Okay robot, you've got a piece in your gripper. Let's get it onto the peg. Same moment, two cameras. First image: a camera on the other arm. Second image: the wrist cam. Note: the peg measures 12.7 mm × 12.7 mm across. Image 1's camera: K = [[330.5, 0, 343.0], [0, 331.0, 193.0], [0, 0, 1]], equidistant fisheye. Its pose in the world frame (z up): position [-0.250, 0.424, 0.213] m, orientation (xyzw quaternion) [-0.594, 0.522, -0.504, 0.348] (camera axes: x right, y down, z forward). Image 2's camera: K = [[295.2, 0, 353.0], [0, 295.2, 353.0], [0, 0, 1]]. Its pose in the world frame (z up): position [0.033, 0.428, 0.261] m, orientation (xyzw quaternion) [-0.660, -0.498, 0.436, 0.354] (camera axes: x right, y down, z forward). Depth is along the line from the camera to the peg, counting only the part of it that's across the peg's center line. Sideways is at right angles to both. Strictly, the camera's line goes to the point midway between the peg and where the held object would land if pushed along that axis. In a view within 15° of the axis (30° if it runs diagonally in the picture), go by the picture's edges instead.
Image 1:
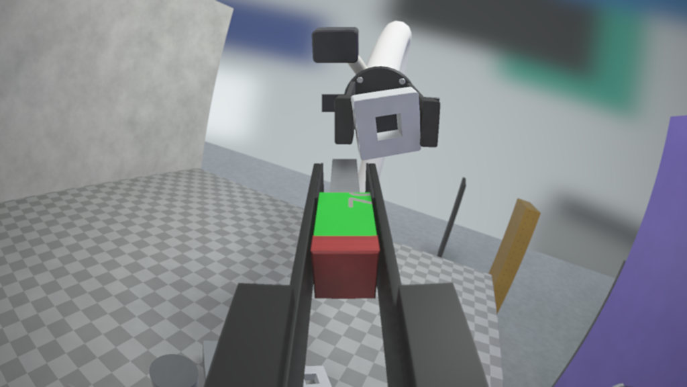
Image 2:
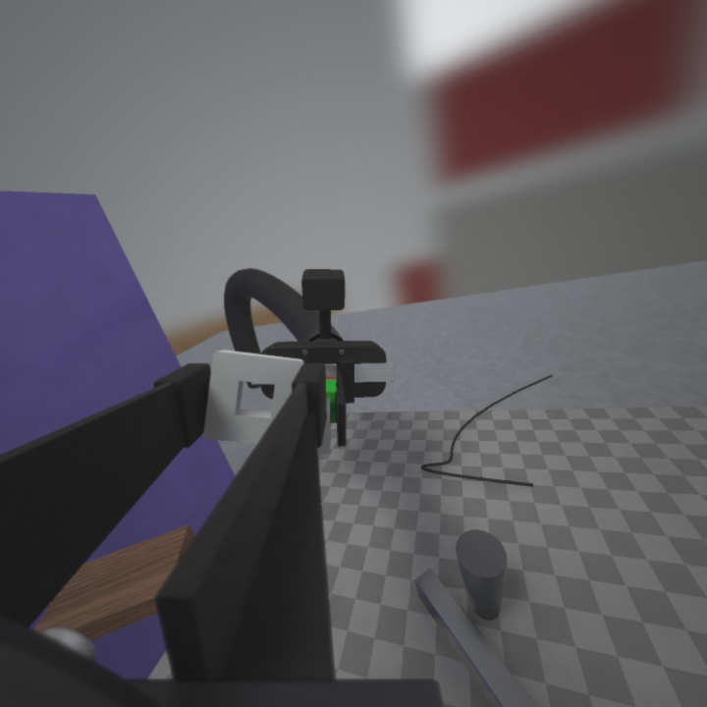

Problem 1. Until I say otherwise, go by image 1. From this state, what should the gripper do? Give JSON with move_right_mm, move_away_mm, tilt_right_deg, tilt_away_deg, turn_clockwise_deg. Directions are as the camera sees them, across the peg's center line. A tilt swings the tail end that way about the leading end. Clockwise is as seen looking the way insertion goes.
{"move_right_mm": -27.3, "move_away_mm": 17.9, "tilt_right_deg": 5, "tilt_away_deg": 6, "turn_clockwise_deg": -9}
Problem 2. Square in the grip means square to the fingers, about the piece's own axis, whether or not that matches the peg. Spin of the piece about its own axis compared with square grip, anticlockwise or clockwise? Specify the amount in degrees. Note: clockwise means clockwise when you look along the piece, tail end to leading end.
8° clockwise
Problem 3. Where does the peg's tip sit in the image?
[344, 170]
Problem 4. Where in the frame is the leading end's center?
[389, 127]
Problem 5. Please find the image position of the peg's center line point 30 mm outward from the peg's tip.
[344, 150]
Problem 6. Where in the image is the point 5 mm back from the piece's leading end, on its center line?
[387, 123]
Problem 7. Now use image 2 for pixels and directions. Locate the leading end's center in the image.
[258, 394]
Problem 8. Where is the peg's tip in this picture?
[315, 441]
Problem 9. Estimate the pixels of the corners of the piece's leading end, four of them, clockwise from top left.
[220, 349], [304, 359], [294, 437], [210, 431]
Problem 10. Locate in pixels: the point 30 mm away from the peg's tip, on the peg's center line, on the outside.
[311, 479]
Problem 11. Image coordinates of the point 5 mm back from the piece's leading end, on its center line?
[256, 397]
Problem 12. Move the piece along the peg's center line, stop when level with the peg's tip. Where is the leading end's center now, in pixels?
[260, 392]
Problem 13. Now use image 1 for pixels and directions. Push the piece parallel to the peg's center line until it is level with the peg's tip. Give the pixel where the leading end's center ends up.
[390, 128]
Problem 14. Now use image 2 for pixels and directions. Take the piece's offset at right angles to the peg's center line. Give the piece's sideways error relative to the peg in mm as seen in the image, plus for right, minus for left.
-30.2 mm
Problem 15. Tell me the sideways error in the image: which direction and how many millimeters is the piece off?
Left, 30.2 mm
